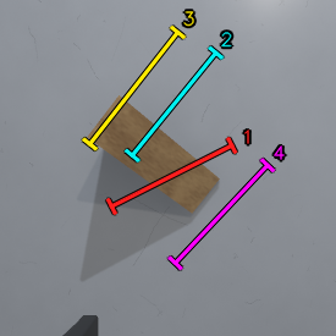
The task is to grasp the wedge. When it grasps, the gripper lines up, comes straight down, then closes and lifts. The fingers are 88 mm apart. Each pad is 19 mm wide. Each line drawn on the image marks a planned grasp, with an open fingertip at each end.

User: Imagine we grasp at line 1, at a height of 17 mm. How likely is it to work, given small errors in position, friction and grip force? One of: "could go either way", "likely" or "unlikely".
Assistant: unlikely
